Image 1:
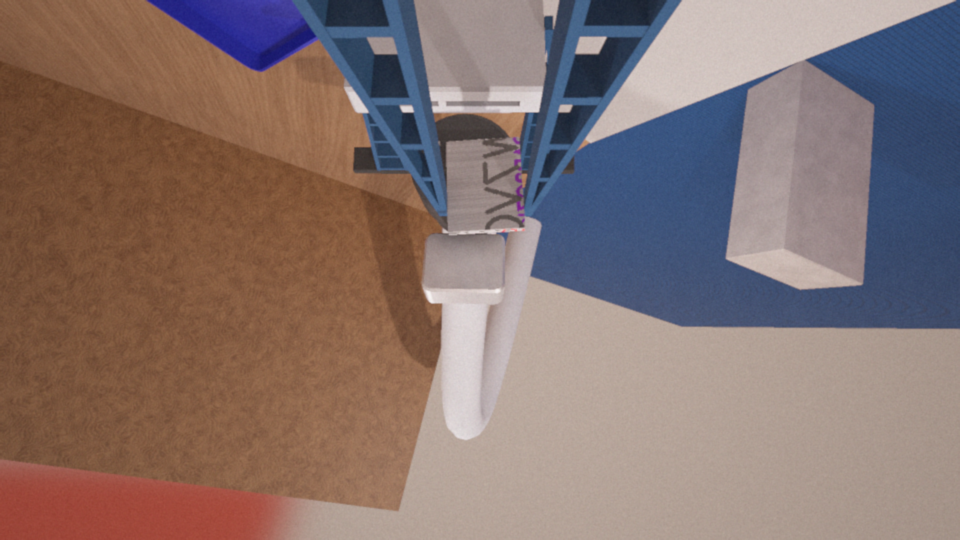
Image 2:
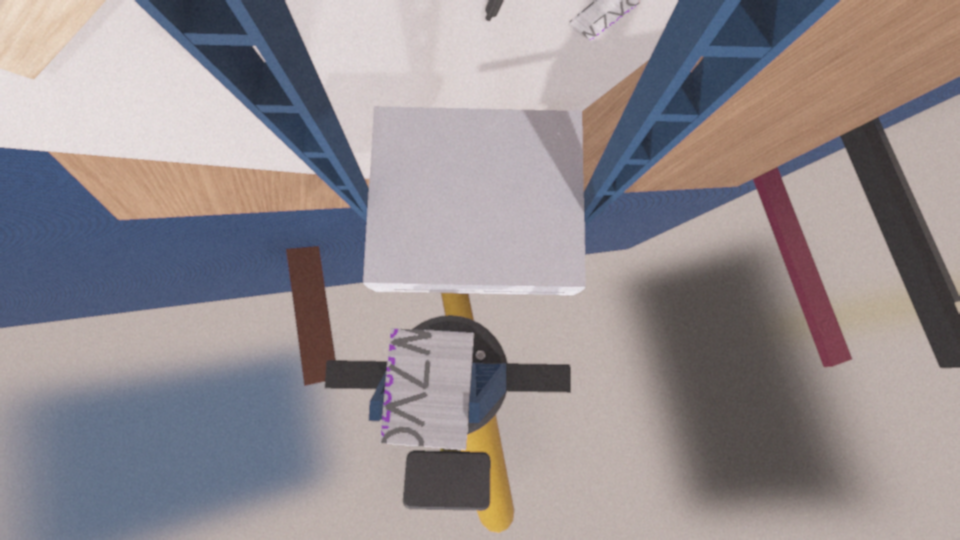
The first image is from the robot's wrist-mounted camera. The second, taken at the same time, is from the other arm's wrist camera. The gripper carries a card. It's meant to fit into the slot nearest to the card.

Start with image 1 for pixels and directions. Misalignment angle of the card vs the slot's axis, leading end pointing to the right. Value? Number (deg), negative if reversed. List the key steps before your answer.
Leading end at (482, 140)
30 mm back along its center line: (486, 225)
If it were straight, that would be at (482, 225)
The difference has a component of 4.3 px to the right
At about 3.2 px/mm, that's 4.3 / 3.2 = 1.3 mm
Its tail end leans asin(1.3 / 30) = 2° that way, so its leading end points to the left
So: -2
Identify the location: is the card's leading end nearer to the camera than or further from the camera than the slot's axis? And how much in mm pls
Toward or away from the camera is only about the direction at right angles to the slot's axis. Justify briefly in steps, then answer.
Image 1: leading end at (482, 140), slot at (482, 103)
Image 2: leading end at (432, 330), slot at (434, 290)
Let g be the gap along the axis, d the offset away from image 1's camera, and s the offset to the right in image 1
s ≈ 0.0 mm
In image 1 it looks 11.4 mm out along the axis: 0.8 g + 0.6 d = 11.4
In image 2 it looks 11.8 mm out along the axis: 0.99 g - 0.11 d + 0.01 s = 11.8
Solving: g = 12.2 mm, d = 2.7 mm
So: further, 2.7 mm
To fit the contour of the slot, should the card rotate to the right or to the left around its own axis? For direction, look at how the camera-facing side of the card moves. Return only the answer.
right
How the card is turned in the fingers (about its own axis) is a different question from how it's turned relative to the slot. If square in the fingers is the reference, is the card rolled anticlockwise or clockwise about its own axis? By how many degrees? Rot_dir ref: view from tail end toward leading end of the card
anticlockwise, 3°
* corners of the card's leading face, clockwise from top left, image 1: (446, 141), (519, 136), (518, 140), (447, 145)
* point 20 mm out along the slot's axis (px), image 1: (482, 157)
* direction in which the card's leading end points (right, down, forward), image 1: [-0.04, -0.97, 0.26]
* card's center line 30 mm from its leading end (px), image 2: (423, 438)
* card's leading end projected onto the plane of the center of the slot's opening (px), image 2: (433, 289)
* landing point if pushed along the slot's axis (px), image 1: (482, 109)
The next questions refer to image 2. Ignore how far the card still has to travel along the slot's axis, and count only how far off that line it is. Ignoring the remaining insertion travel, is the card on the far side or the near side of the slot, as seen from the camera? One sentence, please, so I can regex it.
It is on the near side.
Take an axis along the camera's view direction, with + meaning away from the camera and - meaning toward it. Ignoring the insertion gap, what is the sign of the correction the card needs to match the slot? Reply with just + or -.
+
